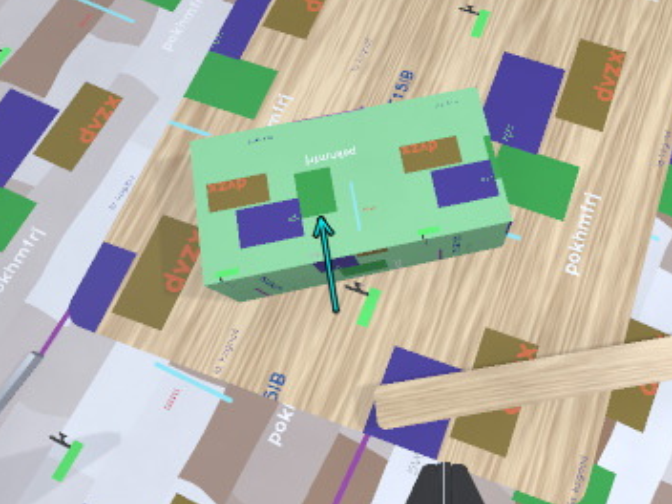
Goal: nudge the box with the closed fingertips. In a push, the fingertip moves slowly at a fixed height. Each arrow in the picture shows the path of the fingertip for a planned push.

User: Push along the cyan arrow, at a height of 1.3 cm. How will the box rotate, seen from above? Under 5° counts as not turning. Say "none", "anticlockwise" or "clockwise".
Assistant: clockwise
